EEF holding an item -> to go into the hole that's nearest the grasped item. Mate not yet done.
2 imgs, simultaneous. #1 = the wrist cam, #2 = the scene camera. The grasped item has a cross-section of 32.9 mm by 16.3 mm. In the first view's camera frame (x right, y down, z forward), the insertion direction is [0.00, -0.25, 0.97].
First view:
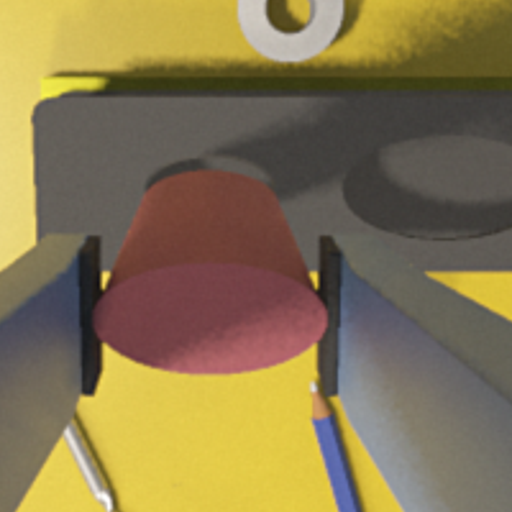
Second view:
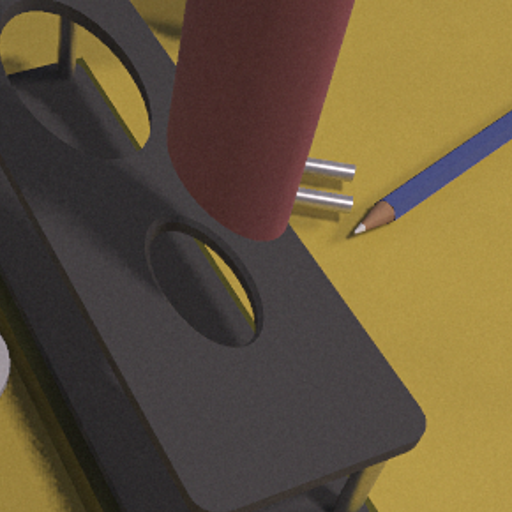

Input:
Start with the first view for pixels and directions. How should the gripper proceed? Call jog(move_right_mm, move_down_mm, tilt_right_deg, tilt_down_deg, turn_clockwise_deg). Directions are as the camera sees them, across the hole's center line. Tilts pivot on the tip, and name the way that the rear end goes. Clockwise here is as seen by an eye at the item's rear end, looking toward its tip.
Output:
jog(0.0, 0.0, 0, 0, 0)
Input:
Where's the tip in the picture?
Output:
(209, 204)
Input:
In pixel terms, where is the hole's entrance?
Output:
(209, 188)
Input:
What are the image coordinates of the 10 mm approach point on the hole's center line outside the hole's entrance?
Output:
(209, 193)
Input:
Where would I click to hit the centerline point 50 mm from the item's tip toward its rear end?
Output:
(209, 241)
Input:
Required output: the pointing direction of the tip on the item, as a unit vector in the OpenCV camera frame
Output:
[0.00, -0.25, 0.97]
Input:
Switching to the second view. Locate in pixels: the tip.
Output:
(226, 173)
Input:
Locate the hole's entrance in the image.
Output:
(202, 278)
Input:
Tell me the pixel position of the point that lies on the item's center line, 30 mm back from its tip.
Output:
(258, 24)
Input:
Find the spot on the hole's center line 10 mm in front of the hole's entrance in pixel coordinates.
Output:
(210, 243)
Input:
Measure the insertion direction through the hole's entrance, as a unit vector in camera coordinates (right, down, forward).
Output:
[-0.04, 0.54, 0.84]
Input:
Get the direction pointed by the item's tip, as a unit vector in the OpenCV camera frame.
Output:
[-0.04, 0.54, 0.84]
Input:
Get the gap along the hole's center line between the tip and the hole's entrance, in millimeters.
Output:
27.8 mm
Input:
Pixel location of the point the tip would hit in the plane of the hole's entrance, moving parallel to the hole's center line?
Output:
(202, 278)
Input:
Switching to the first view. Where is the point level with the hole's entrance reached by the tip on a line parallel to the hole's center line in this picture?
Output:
(209, 188)
